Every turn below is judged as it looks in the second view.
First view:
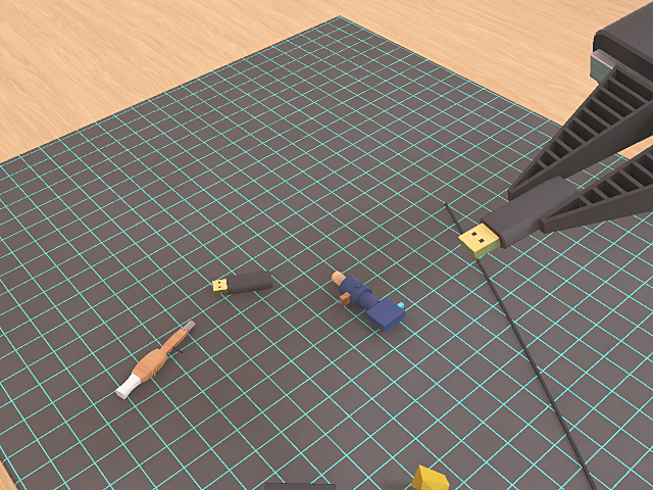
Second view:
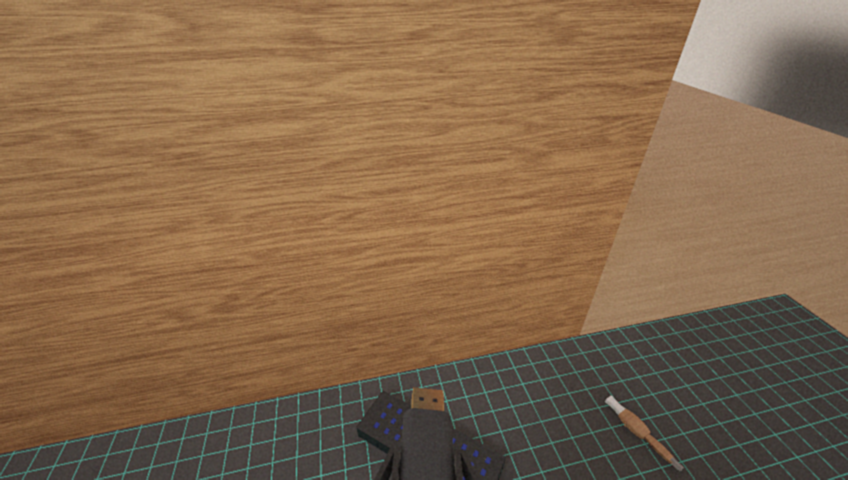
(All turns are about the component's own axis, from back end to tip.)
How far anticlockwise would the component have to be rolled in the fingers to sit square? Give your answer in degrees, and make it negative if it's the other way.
7
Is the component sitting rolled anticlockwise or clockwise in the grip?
clockwise
